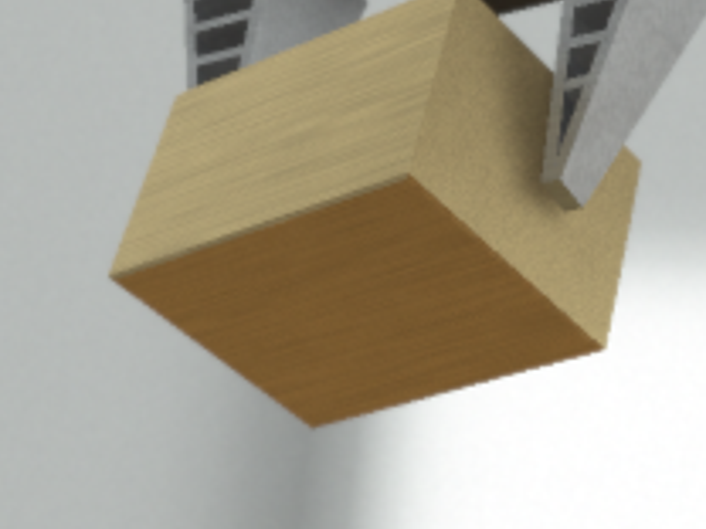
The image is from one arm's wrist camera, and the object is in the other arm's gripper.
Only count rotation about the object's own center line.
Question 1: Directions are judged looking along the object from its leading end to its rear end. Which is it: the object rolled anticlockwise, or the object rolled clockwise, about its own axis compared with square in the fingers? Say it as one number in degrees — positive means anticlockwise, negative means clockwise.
7.9

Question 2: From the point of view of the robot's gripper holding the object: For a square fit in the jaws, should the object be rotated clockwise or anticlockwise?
anticlockwise
